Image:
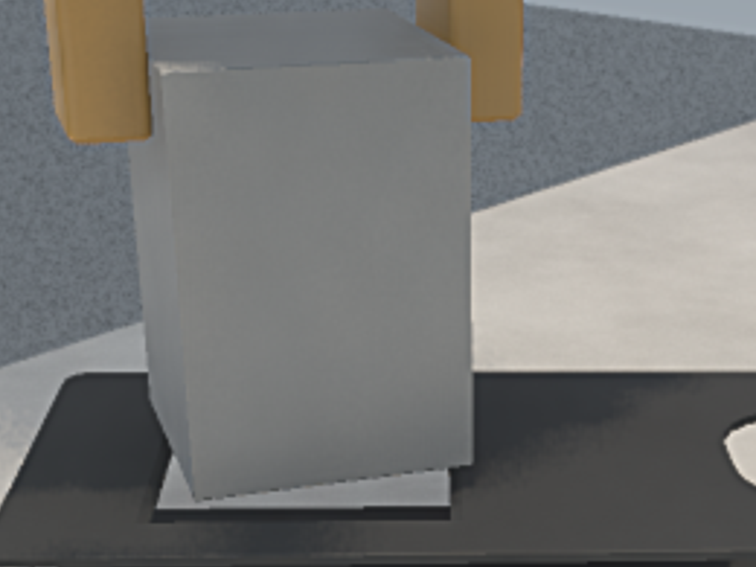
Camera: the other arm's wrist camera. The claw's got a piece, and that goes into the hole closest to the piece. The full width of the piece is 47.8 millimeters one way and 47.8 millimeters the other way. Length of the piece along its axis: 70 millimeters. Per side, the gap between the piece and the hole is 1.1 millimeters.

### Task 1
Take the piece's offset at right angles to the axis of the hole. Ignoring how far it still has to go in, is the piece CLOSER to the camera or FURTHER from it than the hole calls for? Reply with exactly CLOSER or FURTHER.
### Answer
FURTHER
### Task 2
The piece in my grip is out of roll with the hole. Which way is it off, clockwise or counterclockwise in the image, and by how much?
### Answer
Counterclockwise, by 16°.
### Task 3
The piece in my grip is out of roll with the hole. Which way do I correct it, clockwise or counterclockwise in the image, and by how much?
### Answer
Clockwise, by 16°.
